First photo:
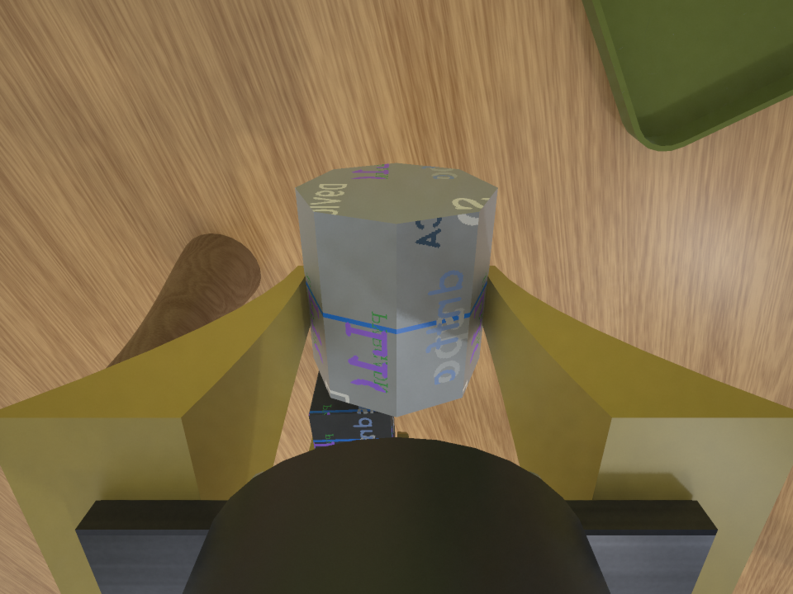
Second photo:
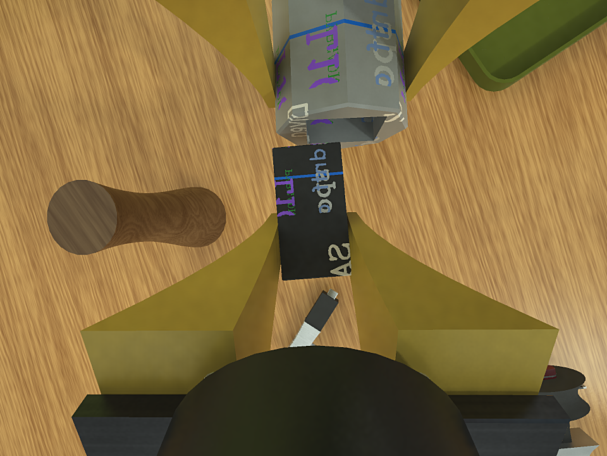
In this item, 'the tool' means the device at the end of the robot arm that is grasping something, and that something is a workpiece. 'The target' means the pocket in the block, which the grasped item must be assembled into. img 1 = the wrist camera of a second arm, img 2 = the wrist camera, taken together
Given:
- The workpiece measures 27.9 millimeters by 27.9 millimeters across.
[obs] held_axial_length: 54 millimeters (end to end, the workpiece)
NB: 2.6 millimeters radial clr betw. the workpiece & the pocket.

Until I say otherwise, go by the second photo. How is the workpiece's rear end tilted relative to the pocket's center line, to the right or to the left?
right
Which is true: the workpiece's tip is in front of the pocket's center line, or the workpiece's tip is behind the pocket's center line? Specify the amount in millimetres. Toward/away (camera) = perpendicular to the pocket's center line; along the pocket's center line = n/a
in front, 2.9 mm
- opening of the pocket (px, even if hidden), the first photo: (398, 360)
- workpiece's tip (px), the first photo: (352, 386)
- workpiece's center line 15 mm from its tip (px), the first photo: (355, 416)
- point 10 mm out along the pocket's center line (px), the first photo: (398, 382)
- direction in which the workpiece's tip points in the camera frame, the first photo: [-0.04, -0.87, -0.50]
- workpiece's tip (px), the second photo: (306, 153)
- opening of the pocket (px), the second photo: (343, 131)
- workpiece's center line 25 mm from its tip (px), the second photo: (311, 209)
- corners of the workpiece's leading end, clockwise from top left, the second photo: (273, 147), (339, 141), (335, 158), (279, 163)
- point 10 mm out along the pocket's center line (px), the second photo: (344, 153)
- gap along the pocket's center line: 10.0 mm
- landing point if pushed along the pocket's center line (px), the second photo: (305, 131)
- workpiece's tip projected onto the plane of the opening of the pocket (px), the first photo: (351, 364)
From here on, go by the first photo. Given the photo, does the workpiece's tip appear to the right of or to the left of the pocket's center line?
left
